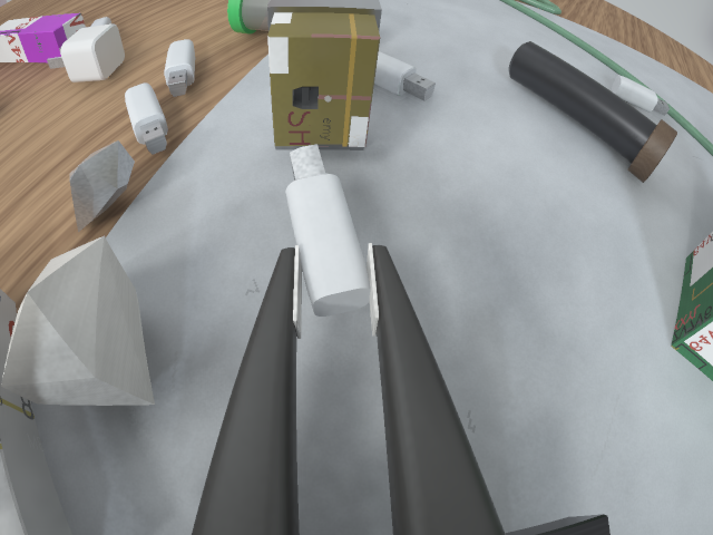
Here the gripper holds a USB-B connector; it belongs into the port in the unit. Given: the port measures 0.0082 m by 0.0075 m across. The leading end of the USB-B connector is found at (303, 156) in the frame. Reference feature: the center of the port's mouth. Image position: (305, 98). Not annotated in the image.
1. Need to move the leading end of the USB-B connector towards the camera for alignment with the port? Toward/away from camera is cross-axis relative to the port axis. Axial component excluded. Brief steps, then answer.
Tip at (303, 156), port at (305, 98)
Gap along the axis ≈ 21.1 mm
Pushed straight in, it lands at (306, 110)
Its miss has a component of 12.0 px away from the camera
Scale that way ≈ 2.74 px/mm
Offset = 12.0 / 2.74 = 4.4 mm
Final answer: yes
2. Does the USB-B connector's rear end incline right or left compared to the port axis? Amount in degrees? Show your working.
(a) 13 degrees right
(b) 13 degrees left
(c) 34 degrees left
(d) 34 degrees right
Tip at (303, 156)
30 mm back along its center line: (329, 255)
If it were straight, that would be at (300, 249)
The difference has a component of 29.8 px right
At about 4.55 px/mm, that's 29.8 / 4.55 = 6.5 mm
Its rear end leans asin(6.5 / 30) = 13° that way, so its tip points left
Final answer: a
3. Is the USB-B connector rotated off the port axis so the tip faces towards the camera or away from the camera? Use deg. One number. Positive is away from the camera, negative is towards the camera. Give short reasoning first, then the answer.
If it were straight, the USB-B connector would be seen about 42° from end-on
It's seen about 49° from end-on
Its rear end leans 49 - 42 = 7° away from the camera, so its tip points towards the camera
Final answer: -7
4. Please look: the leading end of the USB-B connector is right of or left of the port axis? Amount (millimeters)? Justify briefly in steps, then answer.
Tip at (303, 156), port at (305, 98)
Gap along the axis ≈ 21.1 mm
Pushed straight in, it lands at (306, 110)
Its miss has a component of 1.7 px right
Scale that way ≈ 3.38 px/mm
Offset = 1.7 / 3.38 = 0.5 mm
Final answer: right, 0.5 mm
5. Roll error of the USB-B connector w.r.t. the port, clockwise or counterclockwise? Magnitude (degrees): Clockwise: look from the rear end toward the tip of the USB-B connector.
counterclockwise, 3 degrees
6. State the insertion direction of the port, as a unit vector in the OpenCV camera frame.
[-0.06, -0.83, 0.55]
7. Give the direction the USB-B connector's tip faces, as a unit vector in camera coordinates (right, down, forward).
[-0.26, -0.87, 0.41]
